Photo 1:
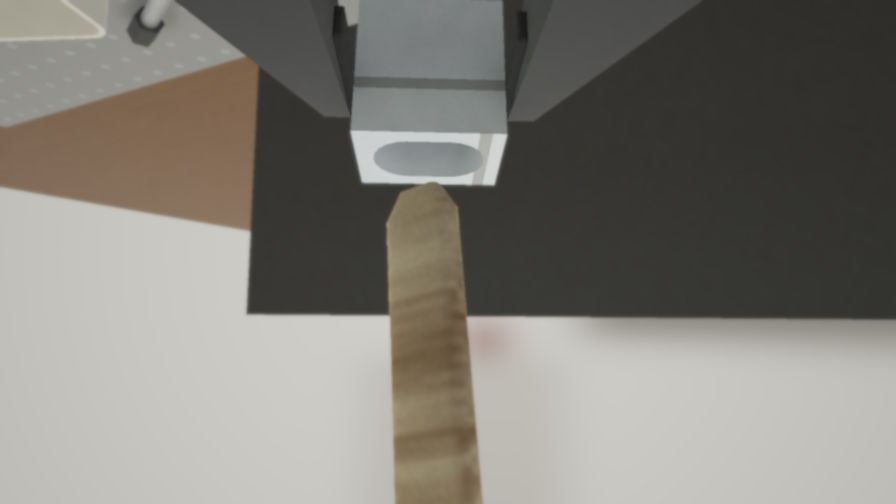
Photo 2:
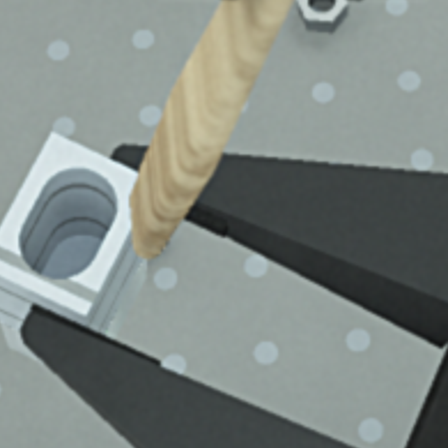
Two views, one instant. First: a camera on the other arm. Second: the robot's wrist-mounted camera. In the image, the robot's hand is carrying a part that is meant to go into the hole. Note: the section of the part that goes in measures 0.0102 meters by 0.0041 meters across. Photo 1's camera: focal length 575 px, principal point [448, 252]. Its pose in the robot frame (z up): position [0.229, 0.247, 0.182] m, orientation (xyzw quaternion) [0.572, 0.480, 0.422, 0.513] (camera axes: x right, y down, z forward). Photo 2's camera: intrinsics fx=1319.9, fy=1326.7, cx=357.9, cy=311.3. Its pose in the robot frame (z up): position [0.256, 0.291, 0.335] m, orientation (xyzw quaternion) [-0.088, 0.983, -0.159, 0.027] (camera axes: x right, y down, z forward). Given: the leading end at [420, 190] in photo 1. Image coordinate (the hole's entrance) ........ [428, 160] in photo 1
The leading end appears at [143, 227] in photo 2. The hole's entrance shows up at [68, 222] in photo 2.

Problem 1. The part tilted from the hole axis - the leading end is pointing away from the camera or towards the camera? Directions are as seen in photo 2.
away
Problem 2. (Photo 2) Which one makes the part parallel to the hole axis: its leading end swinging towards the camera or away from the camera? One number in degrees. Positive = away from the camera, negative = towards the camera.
-6
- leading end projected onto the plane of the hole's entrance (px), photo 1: [421, 122]
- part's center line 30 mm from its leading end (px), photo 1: [433, 417]
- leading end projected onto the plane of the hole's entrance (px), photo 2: [141, 249]
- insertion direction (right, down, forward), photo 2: [-0.18, 0.23, 0.96]
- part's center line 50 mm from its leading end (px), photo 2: [188, 139]
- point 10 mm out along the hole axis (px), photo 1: [427, 217]
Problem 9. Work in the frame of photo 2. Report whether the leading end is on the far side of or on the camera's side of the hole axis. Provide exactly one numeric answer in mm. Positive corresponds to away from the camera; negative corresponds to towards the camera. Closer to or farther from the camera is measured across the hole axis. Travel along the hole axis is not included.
-4
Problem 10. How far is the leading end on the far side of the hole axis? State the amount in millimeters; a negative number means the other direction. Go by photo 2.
-4
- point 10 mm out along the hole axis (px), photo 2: [66, 201]
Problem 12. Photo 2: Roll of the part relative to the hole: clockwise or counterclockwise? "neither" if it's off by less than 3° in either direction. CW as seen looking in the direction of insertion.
counterclockwise
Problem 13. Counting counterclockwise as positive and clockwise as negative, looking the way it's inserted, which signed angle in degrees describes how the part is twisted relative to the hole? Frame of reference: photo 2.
32°
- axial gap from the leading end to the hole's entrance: 11 mm
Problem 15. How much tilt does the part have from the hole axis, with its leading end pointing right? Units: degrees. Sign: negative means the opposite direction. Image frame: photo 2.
-4
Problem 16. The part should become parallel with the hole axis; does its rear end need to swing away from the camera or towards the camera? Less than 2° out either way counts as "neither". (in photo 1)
away
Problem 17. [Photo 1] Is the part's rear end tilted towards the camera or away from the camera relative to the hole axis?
towards
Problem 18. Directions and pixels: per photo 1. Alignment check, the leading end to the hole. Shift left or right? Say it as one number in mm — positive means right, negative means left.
1
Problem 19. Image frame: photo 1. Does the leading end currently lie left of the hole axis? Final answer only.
yes
